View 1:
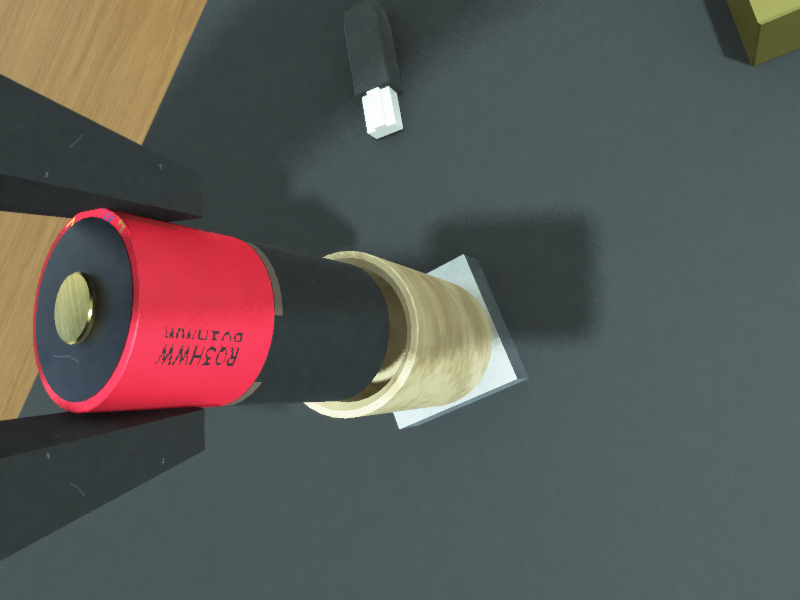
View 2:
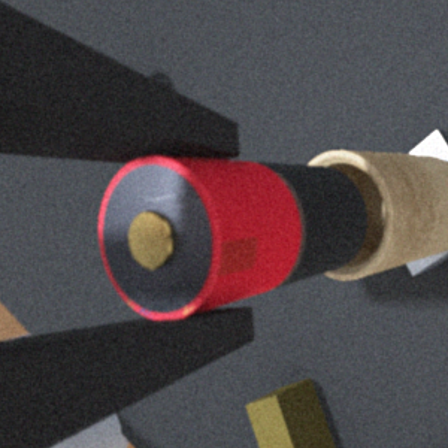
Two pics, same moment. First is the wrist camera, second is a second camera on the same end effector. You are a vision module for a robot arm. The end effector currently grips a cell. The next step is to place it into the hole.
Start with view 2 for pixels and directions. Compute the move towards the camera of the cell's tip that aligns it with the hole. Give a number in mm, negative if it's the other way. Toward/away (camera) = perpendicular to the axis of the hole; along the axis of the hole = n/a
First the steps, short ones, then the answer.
View 2: leading end at [320, 219], hole at [337, 216]
View 1: leading end at [335, 331], hole at [342, 333]
Let g be the gap along the axis, d the offset away from view 2's camera, and s the offset downward in view 2
s ≈ 0.2 mm
In view 2 it looks 5.4 mm out along the axis: 0.64 g + 0.77 d = 5.4
In view 1 it looks 1.6 mm out along the axis: 0.53 g - 0.85 d + 0.04 s = 1.6
Solving: g = 6.1 mm, d = 1.9 mm
=> +1.9
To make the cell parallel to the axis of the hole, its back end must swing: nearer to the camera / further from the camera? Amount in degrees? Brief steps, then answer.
If it were straight, the cell would be seen about 42° from end-on
It's seen about 32° from end-on
Its back end leans 42 - 32 = 10° nearer to the camera, so its leading end points further from the camera
=> 10° further
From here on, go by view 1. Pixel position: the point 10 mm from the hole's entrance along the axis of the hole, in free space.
[319, 331]
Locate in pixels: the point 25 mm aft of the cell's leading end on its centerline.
[254, 324]
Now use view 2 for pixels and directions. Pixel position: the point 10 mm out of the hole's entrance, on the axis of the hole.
[316, 218]
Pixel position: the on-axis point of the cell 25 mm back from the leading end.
[269, 225]
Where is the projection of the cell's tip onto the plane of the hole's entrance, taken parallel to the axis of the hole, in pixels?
[333, 217]
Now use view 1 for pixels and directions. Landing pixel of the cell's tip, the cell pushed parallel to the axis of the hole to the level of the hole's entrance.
[348, 332]
